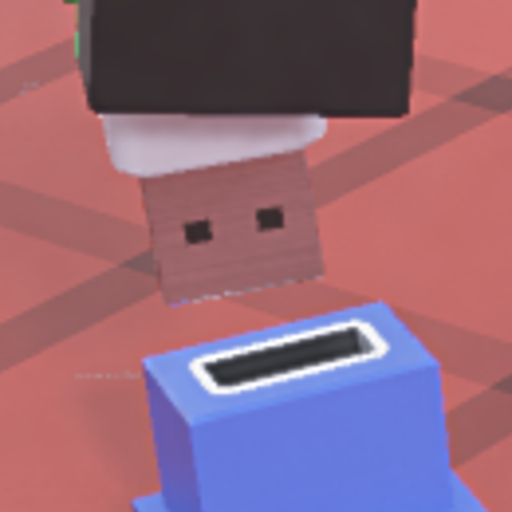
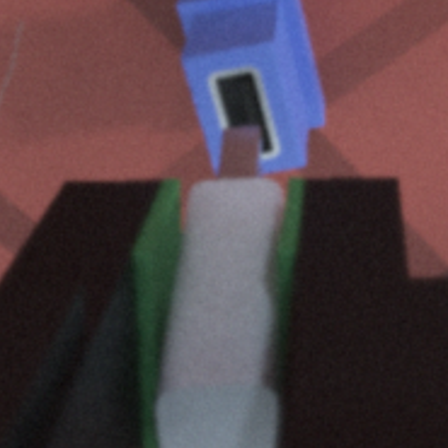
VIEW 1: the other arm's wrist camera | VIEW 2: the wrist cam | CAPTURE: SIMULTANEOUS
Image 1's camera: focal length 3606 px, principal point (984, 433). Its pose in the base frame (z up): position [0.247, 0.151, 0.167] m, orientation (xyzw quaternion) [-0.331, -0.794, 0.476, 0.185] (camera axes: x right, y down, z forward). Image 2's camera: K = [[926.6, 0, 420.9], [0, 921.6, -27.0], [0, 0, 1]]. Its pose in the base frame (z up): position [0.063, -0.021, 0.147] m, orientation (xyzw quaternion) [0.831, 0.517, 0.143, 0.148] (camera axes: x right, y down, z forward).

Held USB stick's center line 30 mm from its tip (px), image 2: (227, 358)
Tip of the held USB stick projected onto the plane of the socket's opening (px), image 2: (248, 133)
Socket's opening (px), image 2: (244, 115)
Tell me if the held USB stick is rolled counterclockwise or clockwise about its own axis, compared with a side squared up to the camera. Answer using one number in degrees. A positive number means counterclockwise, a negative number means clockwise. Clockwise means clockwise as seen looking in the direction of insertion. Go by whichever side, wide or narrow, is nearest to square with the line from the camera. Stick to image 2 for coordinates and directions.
6
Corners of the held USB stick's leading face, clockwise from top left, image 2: (222, 126), (260, 125), (263, 202), (227, 204)
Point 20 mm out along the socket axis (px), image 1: (258, 115)
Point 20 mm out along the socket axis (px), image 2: (228, 211)
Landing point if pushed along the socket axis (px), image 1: (254, 365)
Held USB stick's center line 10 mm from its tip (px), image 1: (220, 160)
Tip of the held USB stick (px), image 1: (242, 279)
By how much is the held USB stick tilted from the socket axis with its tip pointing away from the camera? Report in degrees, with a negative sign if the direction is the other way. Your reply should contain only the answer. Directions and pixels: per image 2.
-2
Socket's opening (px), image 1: (289, 357)
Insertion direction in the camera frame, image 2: [-0.08, -0.39, 0.92]
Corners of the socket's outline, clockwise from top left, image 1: (199, 363), (356, 325), (379, 351), (219, 390)
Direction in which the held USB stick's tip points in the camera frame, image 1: [0.05, 0.85, 0.52]
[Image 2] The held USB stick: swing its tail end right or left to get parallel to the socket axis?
Left
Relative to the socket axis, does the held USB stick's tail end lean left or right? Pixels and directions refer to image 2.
Right
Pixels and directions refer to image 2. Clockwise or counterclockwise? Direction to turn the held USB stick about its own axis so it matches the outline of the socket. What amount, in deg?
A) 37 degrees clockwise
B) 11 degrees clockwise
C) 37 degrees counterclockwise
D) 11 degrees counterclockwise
D
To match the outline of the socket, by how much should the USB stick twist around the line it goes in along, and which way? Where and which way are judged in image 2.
Anticlockwise, 11°.
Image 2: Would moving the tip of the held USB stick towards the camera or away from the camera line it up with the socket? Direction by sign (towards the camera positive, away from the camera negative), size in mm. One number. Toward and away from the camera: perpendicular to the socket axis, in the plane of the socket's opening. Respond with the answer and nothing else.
2.6
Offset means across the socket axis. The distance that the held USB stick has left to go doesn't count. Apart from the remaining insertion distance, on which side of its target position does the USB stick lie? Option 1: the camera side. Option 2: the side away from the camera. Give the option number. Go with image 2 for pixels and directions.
2
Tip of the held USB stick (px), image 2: (243, 165)
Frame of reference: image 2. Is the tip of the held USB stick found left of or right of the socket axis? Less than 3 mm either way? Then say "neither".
neither
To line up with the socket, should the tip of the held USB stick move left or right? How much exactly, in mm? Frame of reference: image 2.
Left, 0.9 mm
